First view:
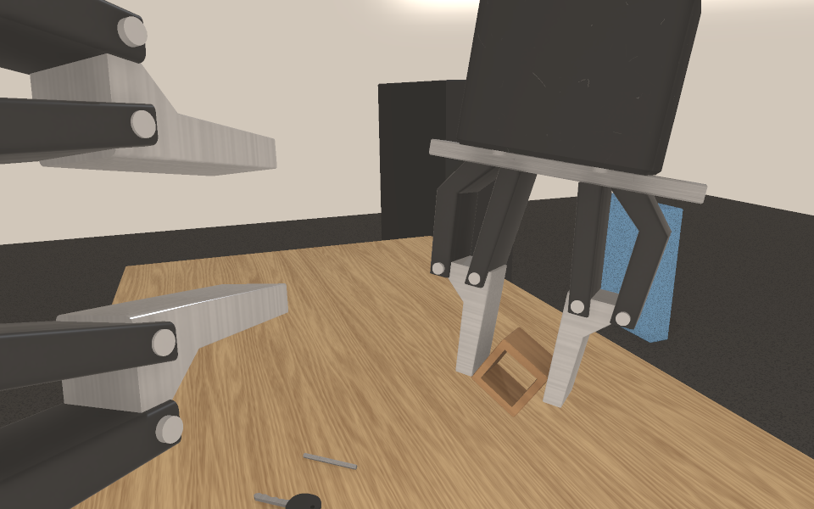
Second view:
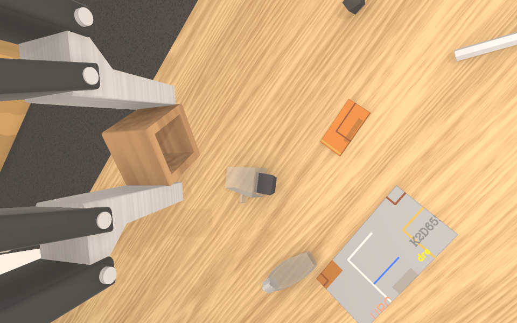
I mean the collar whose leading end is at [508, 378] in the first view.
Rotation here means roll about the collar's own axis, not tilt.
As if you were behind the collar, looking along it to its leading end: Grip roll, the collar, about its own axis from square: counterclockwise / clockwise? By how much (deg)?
26° counterclockwise
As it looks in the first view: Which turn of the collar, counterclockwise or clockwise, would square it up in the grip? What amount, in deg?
26° counterclockwise
